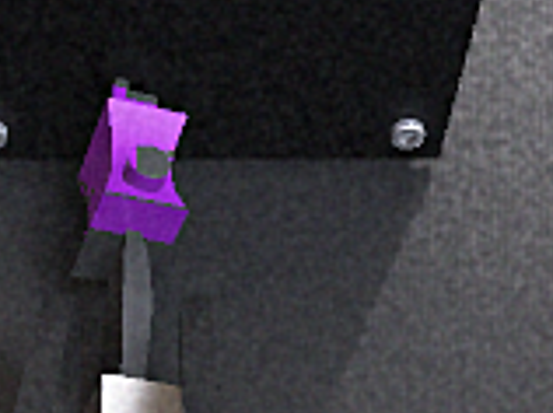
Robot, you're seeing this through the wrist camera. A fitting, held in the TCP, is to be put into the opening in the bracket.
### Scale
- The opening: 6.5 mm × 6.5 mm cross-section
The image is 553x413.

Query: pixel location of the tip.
(131, 98)
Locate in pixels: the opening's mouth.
(118, 91)
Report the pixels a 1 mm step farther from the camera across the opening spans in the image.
5.6
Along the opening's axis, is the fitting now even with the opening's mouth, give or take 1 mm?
yes
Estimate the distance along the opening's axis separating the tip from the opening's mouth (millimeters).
0.5 mm
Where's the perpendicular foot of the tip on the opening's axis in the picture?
(118, 93)
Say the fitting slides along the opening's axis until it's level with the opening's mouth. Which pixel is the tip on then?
(131, 96)
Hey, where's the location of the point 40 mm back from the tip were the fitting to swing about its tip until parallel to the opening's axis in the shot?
(124, 348)
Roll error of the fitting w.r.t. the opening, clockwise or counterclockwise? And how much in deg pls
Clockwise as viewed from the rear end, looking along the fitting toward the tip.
clockwise, 17.6 degrees
